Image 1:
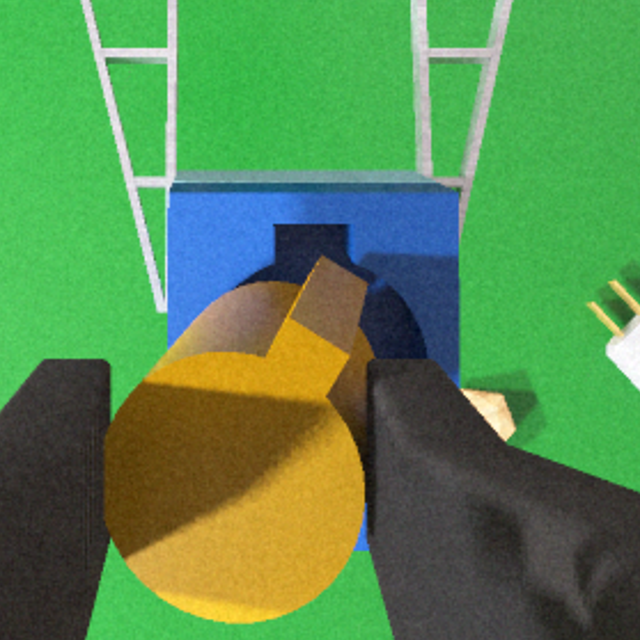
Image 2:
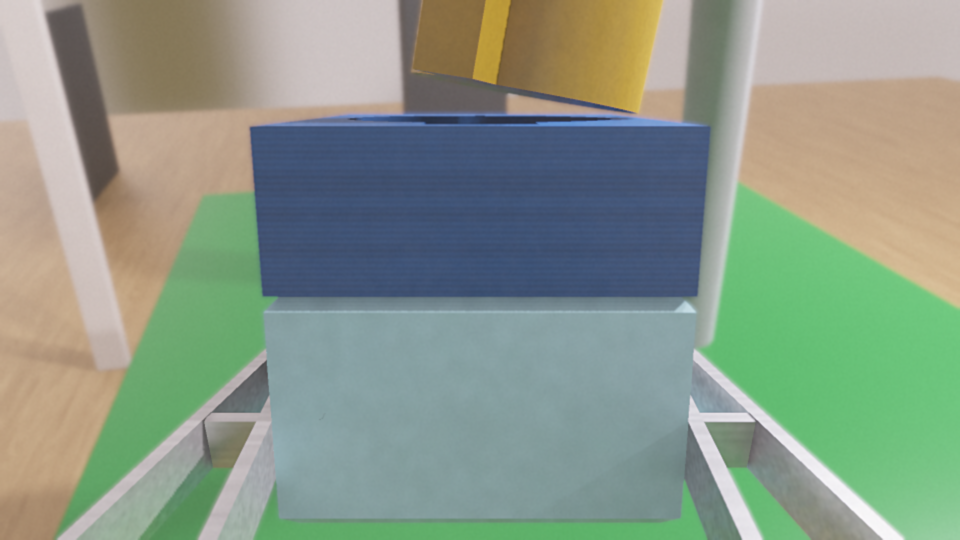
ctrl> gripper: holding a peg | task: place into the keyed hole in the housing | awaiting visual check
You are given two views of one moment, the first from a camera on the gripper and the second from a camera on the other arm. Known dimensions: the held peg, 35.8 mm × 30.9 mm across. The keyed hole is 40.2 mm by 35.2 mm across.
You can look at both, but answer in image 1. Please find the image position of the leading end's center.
(276, 384)
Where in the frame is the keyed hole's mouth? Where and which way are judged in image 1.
(314, 371)
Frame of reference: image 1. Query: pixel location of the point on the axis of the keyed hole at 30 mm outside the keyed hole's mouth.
(333, 430)
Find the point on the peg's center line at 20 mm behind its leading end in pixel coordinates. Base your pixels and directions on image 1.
(257, 425)
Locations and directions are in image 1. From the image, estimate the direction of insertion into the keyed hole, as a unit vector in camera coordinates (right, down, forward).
[-0.01, 0.03, 1.00]
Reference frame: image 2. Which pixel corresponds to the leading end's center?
(524, 93)
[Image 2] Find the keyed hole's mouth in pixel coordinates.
(479, 118)
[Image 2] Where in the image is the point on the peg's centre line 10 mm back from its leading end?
(538, 16)
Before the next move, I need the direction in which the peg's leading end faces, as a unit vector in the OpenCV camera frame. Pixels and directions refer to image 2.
[-0.17, 0.96, 0.22]
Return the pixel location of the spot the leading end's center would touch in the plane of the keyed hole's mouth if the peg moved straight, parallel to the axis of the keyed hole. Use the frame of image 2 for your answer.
(523, 118)
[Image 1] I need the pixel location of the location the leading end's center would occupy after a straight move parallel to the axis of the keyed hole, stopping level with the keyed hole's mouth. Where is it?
(275, 378)
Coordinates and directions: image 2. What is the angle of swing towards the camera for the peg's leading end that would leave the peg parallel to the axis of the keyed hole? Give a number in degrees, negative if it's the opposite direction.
-1.1
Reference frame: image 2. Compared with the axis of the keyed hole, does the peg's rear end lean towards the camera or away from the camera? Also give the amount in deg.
Away, 1.1°
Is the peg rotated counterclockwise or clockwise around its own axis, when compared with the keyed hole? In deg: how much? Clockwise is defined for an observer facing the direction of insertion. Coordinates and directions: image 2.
Clockwise, 30.5°
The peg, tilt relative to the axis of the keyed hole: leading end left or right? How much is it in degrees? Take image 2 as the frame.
Left, 10.0°
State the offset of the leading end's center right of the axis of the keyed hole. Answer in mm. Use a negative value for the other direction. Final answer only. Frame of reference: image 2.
5.9
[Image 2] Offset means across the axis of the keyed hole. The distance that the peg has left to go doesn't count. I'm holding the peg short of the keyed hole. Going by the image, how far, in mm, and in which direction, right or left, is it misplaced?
5.9 mm, right
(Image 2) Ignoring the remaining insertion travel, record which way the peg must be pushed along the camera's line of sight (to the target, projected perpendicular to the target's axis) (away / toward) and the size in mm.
Toward, 1.3 mm
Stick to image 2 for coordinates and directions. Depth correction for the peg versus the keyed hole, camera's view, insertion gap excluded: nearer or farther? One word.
nearer
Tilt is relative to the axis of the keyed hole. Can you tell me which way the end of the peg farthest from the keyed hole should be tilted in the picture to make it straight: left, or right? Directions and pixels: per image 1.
Right
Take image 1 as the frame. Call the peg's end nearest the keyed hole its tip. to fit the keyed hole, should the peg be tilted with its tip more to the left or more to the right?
left
